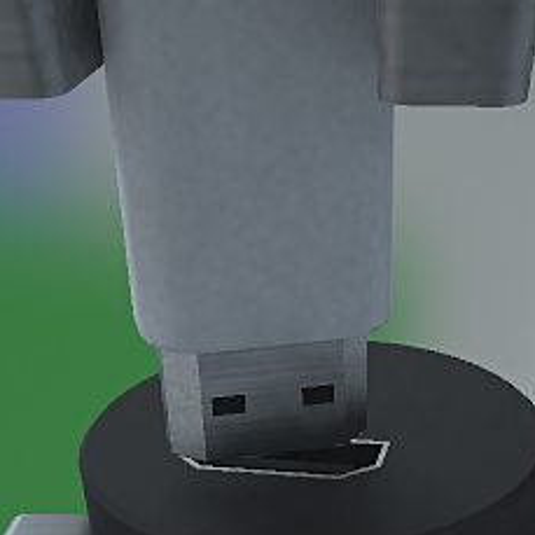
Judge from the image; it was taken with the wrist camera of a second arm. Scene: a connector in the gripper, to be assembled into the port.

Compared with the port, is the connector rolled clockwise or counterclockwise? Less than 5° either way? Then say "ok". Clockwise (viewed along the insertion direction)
counterclockwise
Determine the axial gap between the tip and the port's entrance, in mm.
2
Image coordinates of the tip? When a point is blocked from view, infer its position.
(270, 441)
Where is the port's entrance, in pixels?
(277, 454)
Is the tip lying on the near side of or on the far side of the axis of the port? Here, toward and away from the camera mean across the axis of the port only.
near side
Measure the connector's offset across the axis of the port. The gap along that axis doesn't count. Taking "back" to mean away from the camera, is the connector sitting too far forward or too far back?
too far forward
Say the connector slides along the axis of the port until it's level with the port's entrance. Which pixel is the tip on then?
(272, 465)
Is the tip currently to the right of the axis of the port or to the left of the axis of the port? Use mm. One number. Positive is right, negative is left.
0
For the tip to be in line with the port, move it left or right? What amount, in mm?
0 mm
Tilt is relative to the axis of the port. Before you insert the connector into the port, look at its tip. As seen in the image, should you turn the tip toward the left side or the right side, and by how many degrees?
The right side, 2 degrees
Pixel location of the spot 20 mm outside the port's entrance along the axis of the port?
(255, 170)
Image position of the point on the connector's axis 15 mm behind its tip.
(258, 230)
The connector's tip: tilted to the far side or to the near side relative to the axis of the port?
far side
